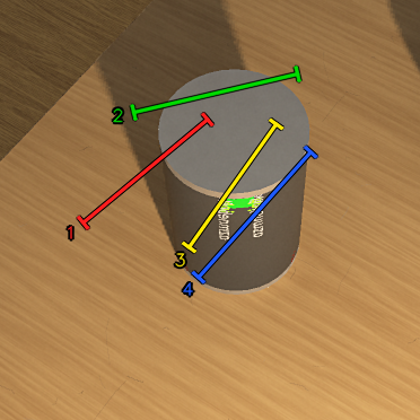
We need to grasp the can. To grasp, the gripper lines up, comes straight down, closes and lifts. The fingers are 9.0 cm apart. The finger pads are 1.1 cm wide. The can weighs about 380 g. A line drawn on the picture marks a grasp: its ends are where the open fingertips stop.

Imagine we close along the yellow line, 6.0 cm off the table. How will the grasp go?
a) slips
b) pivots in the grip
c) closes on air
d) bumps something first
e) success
e
